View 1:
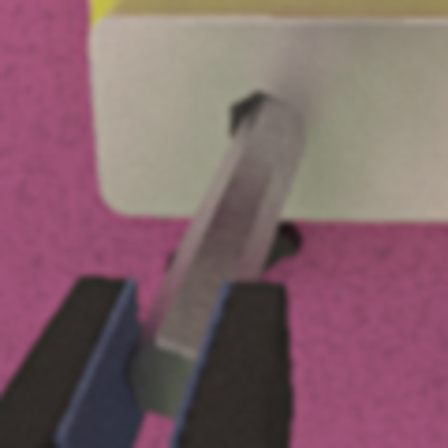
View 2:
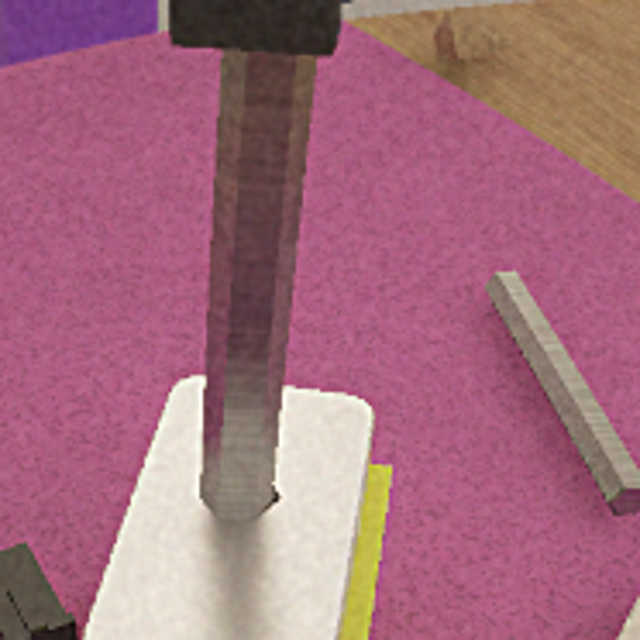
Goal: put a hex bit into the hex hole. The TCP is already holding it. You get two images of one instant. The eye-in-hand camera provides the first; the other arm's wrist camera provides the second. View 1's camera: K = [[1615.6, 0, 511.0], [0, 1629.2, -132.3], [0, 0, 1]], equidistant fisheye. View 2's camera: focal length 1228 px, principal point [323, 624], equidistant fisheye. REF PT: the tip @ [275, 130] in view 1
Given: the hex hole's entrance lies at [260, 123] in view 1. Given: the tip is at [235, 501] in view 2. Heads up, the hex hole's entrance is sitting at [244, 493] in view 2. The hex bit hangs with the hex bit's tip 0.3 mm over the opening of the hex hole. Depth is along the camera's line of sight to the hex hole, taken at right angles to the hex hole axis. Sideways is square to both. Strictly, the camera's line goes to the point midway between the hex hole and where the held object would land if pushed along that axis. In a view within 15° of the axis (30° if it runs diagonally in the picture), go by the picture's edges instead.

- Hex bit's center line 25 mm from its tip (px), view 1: [248, 193]
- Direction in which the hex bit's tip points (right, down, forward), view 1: [0.00, -0.16, 0.99]
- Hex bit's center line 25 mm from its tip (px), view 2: [246, 351]
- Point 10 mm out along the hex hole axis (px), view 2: [245, 436]
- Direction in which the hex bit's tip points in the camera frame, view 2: [-0.10, 0.65, 0.75]
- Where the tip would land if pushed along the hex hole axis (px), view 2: [235, 503]
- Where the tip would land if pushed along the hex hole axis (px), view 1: [275, 129]

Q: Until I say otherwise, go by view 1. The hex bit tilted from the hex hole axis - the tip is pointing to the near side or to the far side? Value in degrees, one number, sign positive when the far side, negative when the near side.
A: 1.9

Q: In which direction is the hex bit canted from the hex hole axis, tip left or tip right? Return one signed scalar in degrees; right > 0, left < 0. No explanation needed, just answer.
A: 0.7

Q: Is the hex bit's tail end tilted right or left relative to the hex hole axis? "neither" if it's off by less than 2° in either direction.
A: neither

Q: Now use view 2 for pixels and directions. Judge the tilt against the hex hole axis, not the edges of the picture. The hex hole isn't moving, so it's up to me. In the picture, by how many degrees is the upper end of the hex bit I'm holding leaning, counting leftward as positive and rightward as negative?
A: -2.0°
